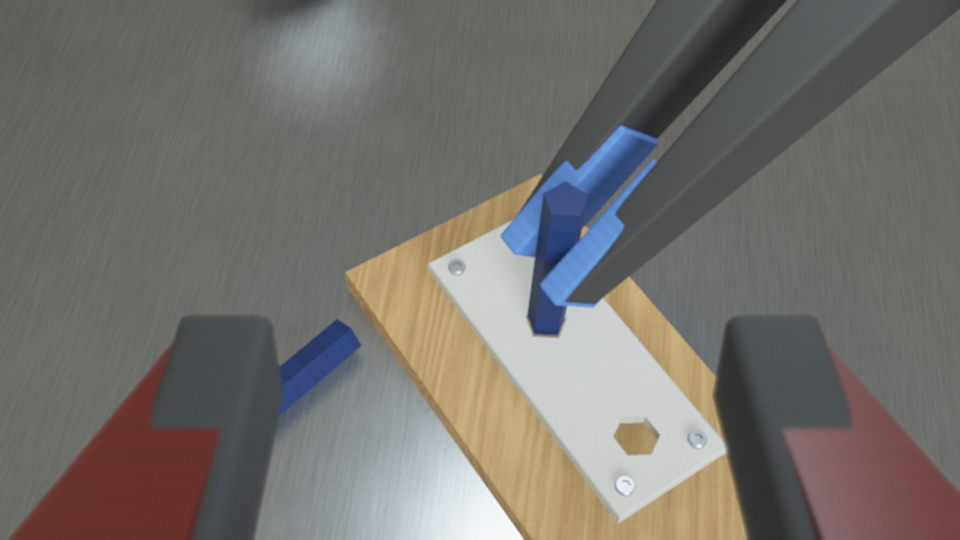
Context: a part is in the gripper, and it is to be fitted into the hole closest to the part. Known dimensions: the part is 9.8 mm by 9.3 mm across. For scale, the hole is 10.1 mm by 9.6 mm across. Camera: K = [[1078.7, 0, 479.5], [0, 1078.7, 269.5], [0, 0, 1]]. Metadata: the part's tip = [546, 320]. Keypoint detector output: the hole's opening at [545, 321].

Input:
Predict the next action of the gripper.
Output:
It's lined up and straight, so slide it straight in.
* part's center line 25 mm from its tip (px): [555, 266]
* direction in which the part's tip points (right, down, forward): [-0.03, 0.55, 0.83]
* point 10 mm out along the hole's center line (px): [549, 300]
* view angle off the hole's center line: 31°
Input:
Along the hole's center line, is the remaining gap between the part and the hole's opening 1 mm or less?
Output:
yes
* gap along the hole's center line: 0 mm
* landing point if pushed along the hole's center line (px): [546, 321]
